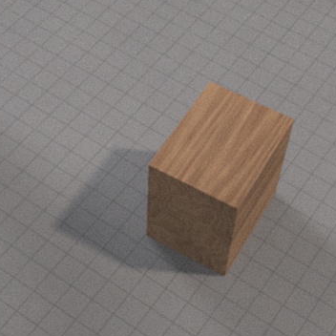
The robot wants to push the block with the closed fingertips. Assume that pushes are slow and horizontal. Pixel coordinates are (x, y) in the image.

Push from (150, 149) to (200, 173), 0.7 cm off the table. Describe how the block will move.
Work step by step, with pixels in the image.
In the image, it goes mostly right.
The center of mass is at (217, 179). Projected to the push's height, it's at (214, 203).
The push's line passes above the center of mass.
Pushing right, above the center of mass, turns it clockwise.
Answer: It slides, and turns clockwise by about 20° (seen from above).
